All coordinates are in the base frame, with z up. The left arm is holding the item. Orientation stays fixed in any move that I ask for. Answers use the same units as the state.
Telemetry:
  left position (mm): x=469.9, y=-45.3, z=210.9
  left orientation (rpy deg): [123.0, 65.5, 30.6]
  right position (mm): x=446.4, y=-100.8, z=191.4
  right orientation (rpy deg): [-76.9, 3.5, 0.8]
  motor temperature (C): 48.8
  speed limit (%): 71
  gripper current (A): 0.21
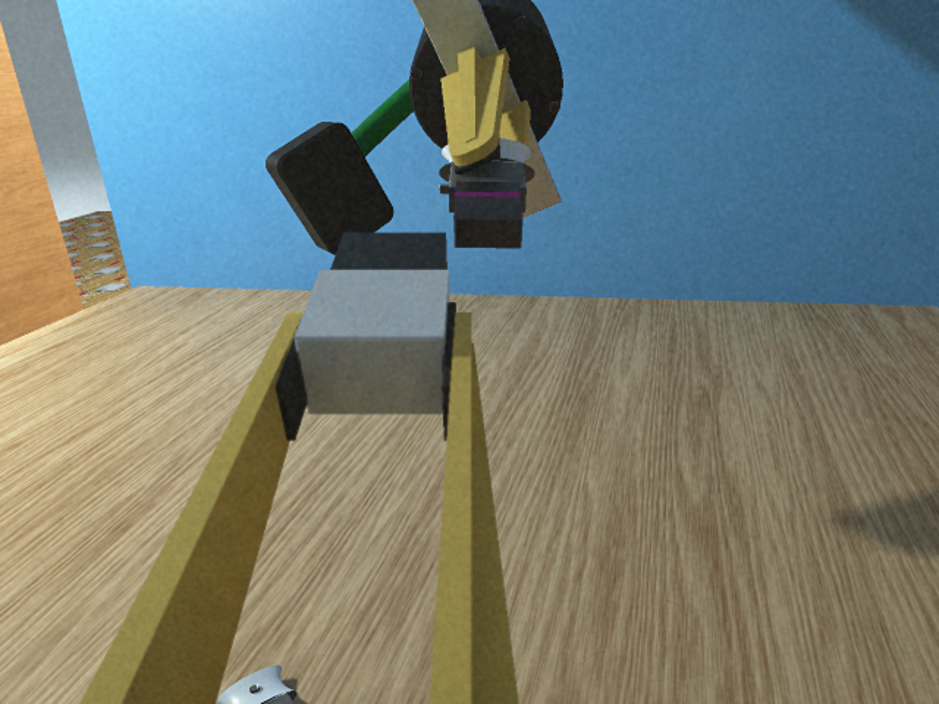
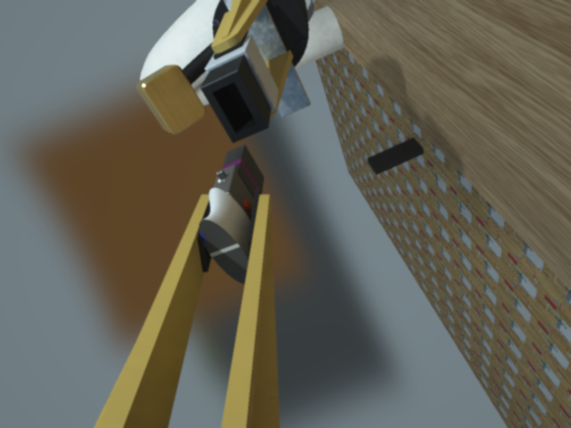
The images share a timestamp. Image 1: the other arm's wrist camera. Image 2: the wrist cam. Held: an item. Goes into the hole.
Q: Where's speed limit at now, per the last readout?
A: 71%
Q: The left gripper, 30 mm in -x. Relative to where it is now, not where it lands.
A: x=-30.0, y=0.0, z=0.0
